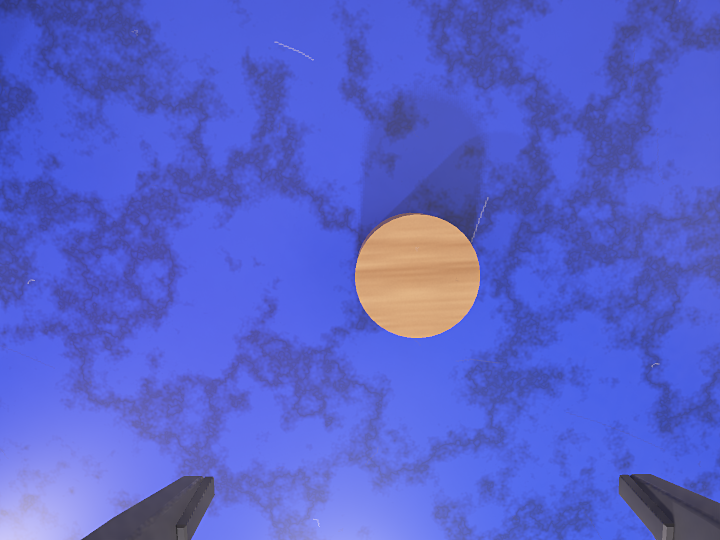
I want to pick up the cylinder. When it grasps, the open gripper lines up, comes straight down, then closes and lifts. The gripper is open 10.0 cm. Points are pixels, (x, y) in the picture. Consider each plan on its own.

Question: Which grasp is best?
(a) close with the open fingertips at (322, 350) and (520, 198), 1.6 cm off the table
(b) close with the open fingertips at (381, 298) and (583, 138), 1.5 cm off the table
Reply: (a)

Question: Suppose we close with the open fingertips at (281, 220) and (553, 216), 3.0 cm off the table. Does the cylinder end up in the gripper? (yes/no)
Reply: no

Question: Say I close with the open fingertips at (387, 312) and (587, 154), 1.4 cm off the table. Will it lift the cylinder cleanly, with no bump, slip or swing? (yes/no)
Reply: no

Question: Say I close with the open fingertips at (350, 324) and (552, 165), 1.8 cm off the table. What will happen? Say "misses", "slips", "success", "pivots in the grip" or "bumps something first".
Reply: success

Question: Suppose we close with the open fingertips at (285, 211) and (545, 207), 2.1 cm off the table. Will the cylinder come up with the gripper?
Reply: No

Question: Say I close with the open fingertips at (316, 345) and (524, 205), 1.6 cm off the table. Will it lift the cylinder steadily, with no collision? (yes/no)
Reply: yes
